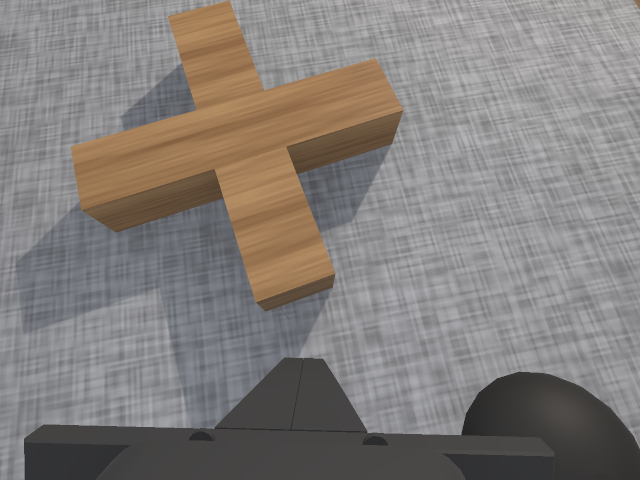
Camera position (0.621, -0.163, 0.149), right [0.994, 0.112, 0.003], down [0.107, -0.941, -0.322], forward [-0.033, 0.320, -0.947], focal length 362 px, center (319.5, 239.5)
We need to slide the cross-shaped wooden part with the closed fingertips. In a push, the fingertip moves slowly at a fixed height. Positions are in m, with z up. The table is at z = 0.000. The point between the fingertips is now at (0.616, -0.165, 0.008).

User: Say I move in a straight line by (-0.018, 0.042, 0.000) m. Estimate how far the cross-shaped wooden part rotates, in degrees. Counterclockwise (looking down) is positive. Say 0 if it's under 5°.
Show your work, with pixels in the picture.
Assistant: The push goes from (303, 367) to (271, 253).
In the picture, it goes mostly up.
The center of mass is at (246, 145). Projected to the push's height, it's at (247, 150).
The push's line passes through the center of mass.
Pushing up, through the center of mass, slides it with almost no turn.
Answer: 0

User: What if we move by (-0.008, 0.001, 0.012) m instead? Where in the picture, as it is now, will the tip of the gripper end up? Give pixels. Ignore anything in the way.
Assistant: (277, 363)

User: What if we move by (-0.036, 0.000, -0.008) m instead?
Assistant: (212, 356)

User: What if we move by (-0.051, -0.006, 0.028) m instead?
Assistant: (122, 371)

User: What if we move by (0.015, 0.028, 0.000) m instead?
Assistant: (350, 296)
